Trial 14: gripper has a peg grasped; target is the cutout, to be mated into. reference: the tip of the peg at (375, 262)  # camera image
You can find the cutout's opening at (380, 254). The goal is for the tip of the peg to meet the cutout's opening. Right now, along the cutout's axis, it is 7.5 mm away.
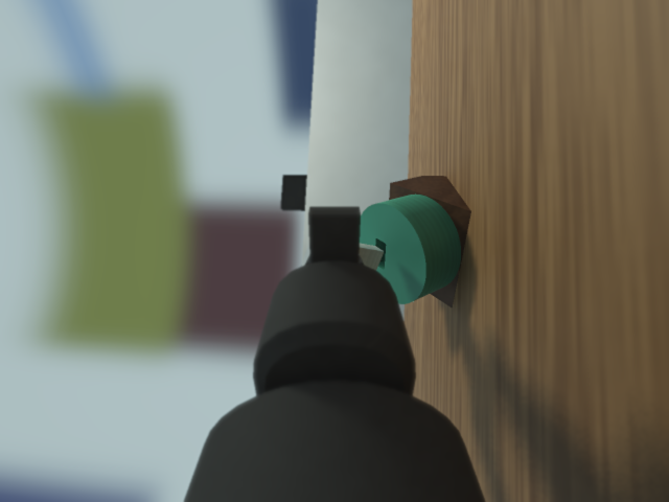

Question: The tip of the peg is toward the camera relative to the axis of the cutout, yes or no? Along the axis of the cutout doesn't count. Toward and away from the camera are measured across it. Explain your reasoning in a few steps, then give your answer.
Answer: Leading end at (375, 262), cutout at (380, 254)
Gap along the axis ≈ 7.5 mm
Pushed straight in, it lands at (386, 258)
Its miss has a component of 4.4 px toward the camera
Scale that way ≈ 1.1 px/mm
Offset = 4.4 / 1.1 = 4.0 mm
Answer: yes
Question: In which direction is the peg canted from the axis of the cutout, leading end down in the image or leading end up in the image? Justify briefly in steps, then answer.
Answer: Leading end at (375, 262)
30 mm back along its center line: (328, 255)
If it were straight, that would be at (325, 280)
The difference has a component of 21.7 px up in the image
At about 2.15 px/mm, that's 21.7 / 2.15 = 10.1 mm
Its back end leans asin(10.1 / 30) = 20° that way, so its leading end points down in the image
Answer: down
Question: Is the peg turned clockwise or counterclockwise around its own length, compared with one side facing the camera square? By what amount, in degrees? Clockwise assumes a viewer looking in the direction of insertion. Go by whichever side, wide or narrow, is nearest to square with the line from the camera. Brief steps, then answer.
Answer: Across its leading end, its midline runs from (370, 274) to (380, 249)
Square to the camera, that would run from (373, 275) to (376, 248)
So it's rolled about 20° clockwise
Answer: 20 degrees clockwise
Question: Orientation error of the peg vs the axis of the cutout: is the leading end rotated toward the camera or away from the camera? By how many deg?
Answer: 14 degrees away
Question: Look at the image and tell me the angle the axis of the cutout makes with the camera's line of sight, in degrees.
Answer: 55
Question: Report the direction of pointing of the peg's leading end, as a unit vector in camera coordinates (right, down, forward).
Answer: [0.79, 0.12, 0.60]
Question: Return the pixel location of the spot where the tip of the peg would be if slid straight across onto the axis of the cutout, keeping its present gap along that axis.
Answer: (369, 258)
